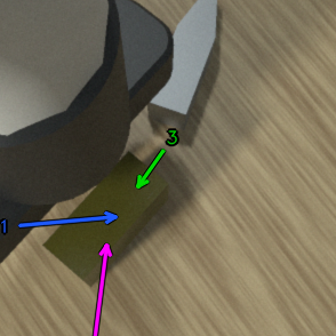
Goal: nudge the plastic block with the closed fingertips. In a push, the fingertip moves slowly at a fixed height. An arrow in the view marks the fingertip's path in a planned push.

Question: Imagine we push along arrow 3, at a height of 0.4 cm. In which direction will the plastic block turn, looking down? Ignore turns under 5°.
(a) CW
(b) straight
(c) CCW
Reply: b
